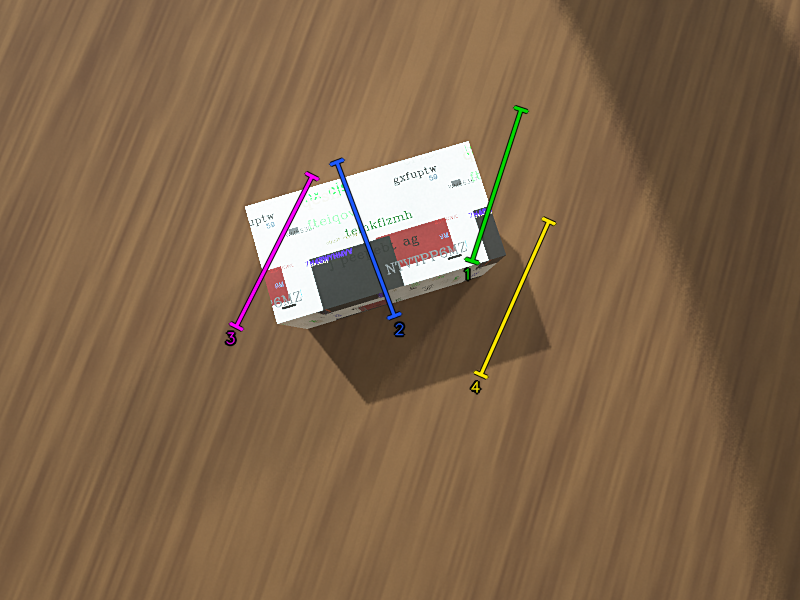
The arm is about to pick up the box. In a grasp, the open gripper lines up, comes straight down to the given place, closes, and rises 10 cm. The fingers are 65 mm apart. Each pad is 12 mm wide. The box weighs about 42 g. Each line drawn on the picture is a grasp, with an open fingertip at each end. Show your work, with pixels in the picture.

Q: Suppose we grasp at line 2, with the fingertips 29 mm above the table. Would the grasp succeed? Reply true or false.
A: Open fingertips: (336, 162) and (394, 315)
Way in: clear.
The fingers overlap it by 20 mm from their tips.
Width at the pads: 43 mm
Once gripped, the pads press on it head-on.
Weight: about 42 g
Center of mass: (378, 246), 4 mm horizontally from the middle of where it's gripped
The pads can hold that.
Answer: true
